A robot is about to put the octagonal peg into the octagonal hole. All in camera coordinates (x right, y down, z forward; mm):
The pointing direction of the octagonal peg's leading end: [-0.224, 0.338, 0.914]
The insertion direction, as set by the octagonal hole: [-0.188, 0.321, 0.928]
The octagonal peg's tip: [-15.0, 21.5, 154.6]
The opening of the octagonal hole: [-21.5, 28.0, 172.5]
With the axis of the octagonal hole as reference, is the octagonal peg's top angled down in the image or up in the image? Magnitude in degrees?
Up, 1 deg
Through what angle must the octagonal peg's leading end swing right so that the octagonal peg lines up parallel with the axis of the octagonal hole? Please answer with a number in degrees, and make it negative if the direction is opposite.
2
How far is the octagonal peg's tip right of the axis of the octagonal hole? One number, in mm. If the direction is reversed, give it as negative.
2.8
